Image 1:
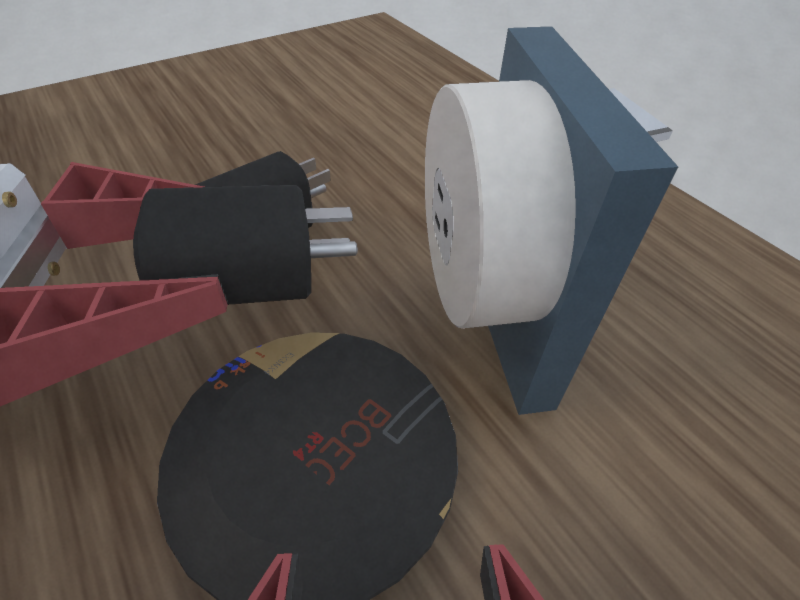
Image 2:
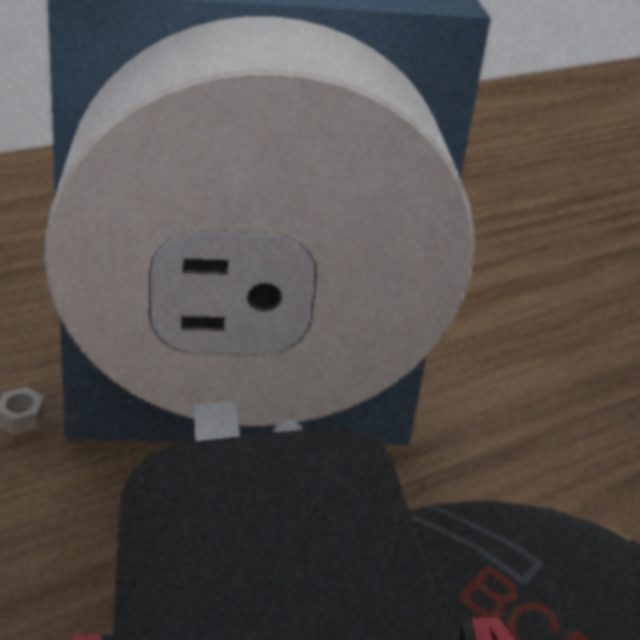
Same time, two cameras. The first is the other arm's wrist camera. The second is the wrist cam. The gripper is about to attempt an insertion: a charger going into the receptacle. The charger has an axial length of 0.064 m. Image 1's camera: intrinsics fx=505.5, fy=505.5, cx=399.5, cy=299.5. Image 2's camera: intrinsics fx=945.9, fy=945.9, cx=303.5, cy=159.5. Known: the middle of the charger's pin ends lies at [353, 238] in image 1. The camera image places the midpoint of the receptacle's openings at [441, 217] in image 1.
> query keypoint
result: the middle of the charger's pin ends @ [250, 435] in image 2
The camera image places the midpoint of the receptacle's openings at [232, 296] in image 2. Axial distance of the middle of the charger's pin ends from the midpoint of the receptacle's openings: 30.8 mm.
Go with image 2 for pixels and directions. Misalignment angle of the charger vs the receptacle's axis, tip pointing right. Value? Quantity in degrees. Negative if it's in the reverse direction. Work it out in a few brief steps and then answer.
Tip at [250, 435]
30 mm back along its center line: [270, 589]
If it were straight, that would be at [254, 606]
The difference has a component of 16.7 px right
At about 7.86 px/mm, that's 16.7 / 7.86 = 2.1 mm
Its rear end leans asin(2.1 / 30) = 4° that way, so its tip points left
Answer: -4

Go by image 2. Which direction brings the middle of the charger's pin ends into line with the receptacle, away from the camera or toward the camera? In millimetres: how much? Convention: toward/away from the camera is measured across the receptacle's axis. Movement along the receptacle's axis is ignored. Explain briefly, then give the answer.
Image 2: tip at [250, 435], receptacle at [232, 296]
Image 1: tip at [353, 238], receptacle at [441, 217]
Let g be the gap along the axis, d the offset away from image 2's camera, and s the offset to the right in image 2
s ≈ 2.6 mm
In image 2 it looks 21.5 mm out along the axis: 0.59 g + 0.8 d - 0.01 s = 21.5
In image 1 it looks 30.2 mm out along the axis: 0.98 g + 0.12 d - 0.17 s = 30.2
Solving: g = 30.7 mm, d = 4.2 mm
Answer: Toward, 4.2 mm

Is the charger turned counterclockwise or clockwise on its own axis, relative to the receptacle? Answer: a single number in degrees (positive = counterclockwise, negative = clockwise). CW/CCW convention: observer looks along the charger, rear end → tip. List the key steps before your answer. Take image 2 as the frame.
Across its tip, its midline runs from [197, 441] to [302, 429]
Matched to the receptacle, that would run from [197, 436] to [302, 433]
So it's rolled about 6° counterclockwise
Answer: 6

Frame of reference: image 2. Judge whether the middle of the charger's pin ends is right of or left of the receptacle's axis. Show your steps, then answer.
Tip at [250, 435], receptacle at [232, 296]
Gap along the axis ≈ 30.8 mm
Pushed straight in, it lands at [247, 313]
Its miss has a component of 14.5 px right
Scale that way ≈ 5.47 px/mm
Offset = 14.5 / 5.47 = 2.7 mm
Answer: Right

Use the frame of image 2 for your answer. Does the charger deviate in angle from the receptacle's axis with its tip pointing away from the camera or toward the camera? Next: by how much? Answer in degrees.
Away, 5°

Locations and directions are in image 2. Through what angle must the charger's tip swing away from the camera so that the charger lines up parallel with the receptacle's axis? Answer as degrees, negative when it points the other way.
-5
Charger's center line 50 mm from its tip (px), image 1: [196, 246]
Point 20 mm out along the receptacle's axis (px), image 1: [384, 221]
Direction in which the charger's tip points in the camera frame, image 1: [0.97, -0.08, 0.23]
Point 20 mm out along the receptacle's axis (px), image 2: [232, 369]
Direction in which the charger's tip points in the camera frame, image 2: [-0.14, -0.39, 0.91]
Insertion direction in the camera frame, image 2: [-0.07, -0.47, 0.88]
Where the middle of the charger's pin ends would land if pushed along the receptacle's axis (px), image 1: [442, 230]
